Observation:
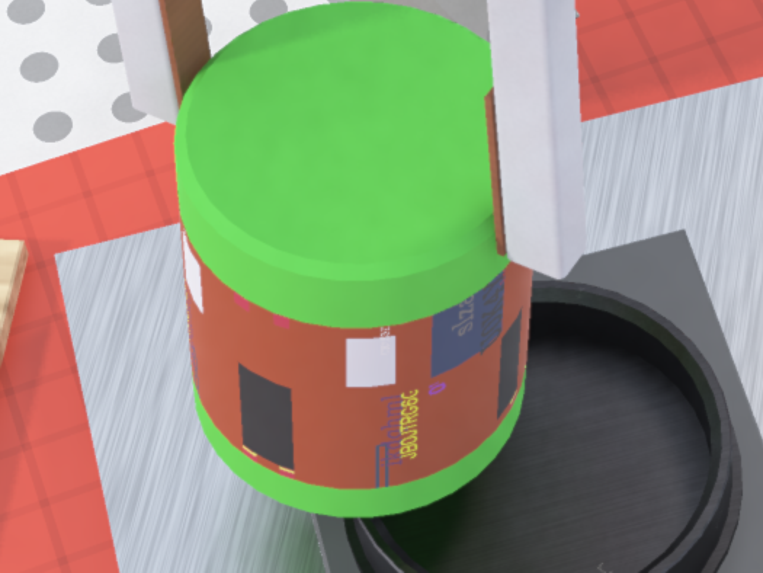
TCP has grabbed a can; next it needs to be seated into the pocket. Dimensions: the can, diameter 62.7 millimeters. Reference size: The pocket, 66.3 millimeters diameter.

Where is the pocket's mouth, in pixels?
(538,441)
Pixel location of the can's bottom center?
(359,382)
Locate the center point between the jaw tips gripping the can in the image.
(354,173)
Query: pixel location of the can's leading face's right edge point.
(512,368)
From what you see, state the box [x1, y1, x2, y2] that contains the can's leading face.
[204, 261, 512, 513]
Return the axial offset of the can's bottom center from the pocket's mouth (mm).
7.7
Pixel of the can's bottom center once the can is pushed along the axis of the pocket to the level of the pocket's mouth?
(363,404)
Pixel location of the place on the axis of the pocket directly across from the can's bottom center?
(535,420)
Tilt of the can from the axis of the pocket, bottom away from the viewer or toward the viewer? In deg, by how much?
3 deg toward
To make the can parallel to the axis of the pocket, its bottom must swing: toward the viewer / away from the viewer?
Away
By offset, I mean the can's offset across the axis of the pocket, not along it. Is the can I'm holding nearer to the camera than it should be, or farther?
It's farther than it should be.
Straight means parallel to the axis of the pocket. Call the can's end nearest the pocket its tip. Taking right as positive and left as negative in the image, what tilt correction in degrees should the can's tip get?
6°
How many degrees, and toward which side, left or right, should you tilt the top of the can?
6 degrees, left
